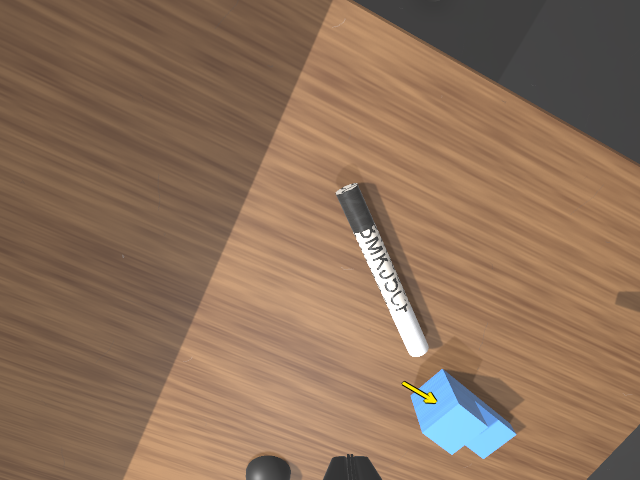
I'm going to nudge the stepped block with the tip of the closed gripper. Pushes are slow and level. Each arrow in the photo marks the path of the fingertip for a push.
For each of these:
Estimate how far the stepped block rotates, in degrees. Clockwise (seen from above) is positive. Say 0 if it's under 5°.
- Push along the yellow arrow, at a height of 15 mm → 0
